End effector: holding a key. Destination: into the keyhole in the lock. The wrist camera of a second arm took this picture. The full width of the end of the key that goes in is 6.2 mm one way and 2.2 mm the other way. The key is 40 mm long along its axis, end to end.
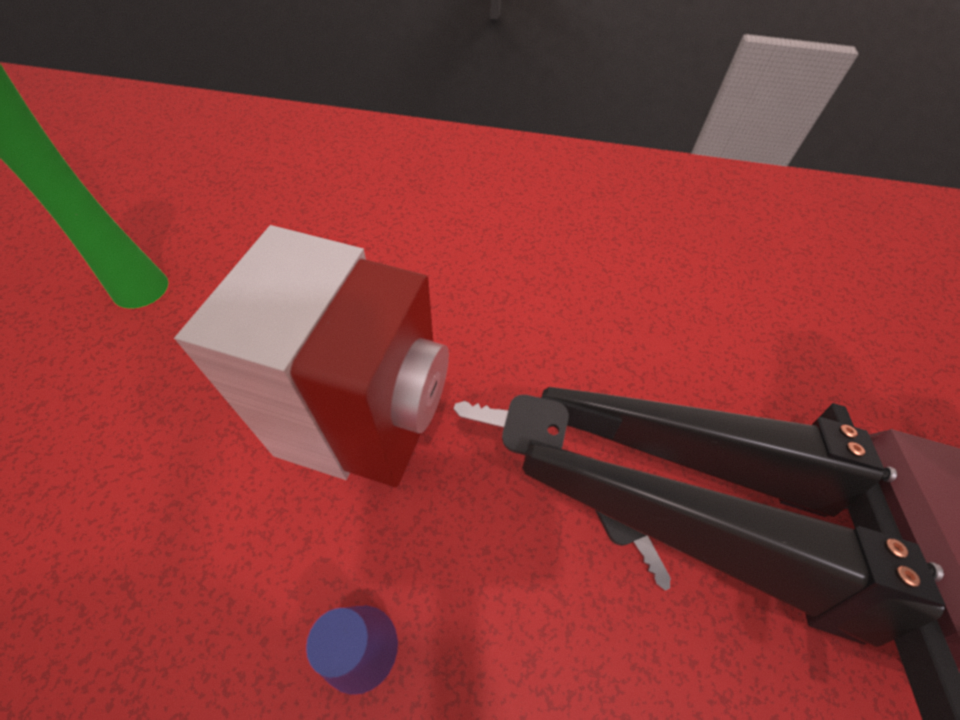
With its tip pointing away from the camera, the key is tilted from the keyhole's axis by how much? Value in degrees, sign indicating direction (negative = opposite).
1

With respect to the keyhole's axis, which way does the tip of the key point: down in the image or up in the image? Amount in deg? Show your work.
Tip at (454, 407)
30 mm back along its center line: (537, 427)
If it were straight, that would be at (536, 431)
The difference has a component of 4.3 px up in the image
At about 2.9 px/mm, that's 4.3 / 2.9 = 1.5 mm
Its rear end leans asin(1.5 / 30) = 3° that way, so its tip points down in the image
=> Down, 3 degrees

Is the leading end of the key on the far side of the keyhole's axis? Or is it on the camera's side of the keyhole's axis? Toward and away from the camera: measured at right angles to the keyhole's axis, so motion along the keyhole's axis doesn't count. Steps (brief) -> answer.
Tip at (454, 407), keyhole at (433, 389)
Gap along the axis ≈ 7.1 mm
Pushed straight in, it lands at (436, 401)
Its miss has a component of 6.2 px away from the camera
Scale that way ≈ 0.6 px/mm
Offset = 6.2 / 0.6 = 10.3 mm
=> Far side

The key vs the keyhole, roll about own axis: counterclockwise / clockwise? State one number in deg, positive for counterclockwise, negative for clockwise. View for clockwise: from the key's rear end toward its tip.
7

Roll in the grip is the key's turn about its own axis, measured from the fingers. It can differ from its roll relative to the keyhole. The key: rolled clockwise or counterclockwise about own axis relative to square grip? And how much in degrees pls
Counterclockwise, 22 degrees
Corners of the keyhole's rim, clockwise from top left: (436, 379), (437, 383), (430, 398), (430, 395)
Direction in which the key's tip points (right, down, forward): [-0.96, -0.22, 0.15]
